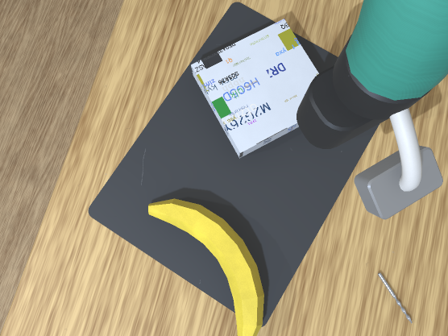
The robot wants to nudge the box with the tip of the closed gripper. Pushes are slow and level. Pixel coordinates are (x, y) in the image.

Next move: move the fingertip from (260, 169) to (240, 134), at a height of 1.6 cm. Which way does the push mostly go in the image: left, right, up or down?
up

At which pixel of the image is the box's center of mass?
(262, 87)

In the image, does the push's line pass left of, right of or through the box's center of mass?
Left of it

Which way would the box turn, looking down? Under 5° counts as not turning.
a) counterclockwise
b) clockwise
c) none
b
